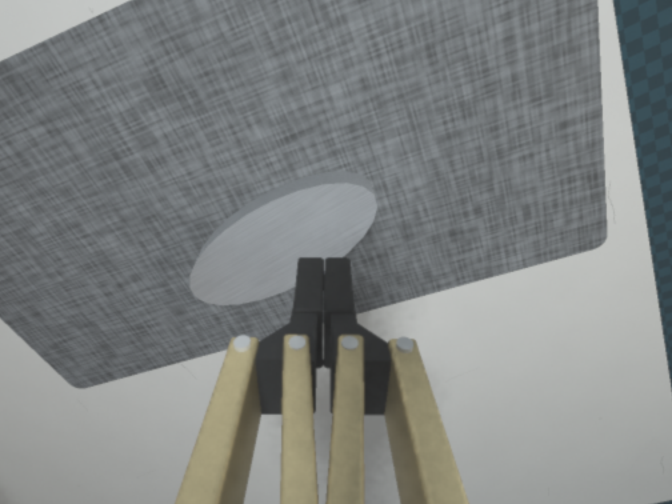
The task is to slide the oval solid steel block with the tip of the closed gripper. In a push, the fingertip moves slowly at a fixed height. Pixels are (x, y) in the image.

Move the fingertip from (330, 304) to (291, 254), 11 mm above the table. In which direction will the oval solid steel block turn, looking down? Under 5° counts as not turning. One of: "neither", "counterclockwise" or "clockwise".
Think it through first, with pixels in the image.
In the image, it goes mostly up.
The center of mass is at (279, 242).
The push's line passes through the center of mass.
Pushing up, through the center of mass, slides it with almost no turn.
Answer: neither
